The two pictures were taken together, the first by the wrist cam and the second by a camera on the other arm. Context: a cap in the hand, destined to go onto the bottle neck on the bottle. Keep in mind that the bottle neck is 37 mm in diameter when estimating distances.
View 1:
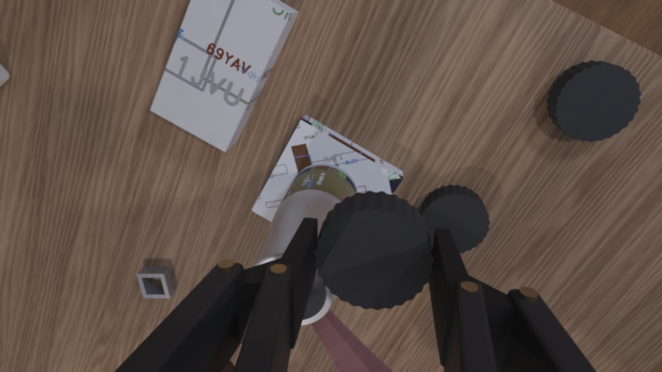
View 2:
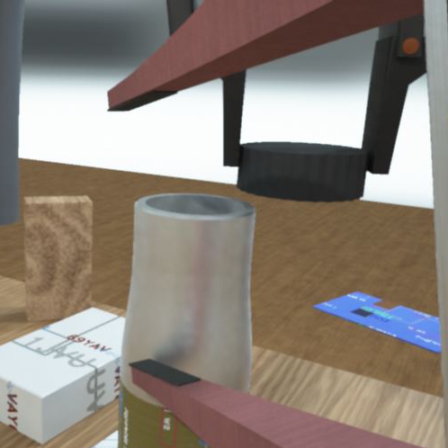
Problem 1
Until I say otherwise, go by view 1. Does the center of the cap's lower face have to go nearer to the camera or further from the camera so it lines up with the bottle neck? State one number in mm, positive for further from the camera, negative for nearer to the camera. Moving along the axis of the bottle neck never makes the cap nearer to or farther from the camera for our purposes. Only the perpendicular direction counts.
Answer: 33.7

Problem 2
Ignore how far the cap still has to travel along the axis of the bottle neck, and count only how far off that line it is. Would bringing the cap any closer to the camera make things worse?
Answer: Yes
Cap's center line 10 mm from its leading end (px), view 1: (373, 254)
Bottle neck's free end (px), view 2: (194, 204)
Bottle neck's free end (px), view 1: (290, 291)
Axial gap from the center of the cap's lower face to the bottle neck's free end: 1.3 mm
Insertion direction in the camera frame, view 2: [-0.02, 0.96, 0.27]
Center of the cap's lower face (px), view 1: (374, 240)
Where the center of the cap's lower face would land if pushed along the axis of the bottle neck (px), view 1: (374, 239)
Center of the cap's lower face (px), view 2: (298, 190)
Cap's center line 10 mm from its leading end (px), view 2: (301, 161)
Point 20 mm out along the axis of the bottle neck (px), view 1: (279, 324)
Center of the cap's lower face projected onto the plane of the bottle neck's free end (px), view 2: (297, 194)
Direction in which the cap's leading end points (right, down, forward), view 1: [0.13, -0.39, 0.91]

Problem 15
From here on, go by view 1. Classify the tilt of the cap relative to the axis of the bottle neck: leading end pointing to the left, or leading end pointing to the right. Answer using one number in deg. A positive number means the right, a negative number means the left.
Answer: 0.0

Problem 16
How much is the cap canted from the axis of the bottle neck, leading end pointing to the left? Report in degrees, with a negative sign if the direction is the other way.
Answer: 0.0
